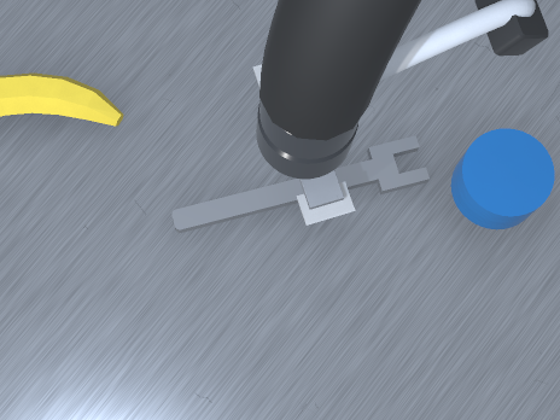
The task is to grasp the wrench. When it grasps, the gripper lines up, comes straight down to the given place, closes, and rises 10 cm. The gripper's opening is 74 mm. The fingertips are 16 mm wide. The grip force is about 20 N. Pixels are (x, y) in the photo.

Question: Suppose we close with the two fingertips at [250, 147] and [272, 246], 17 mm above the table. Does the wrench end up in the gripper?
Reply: No
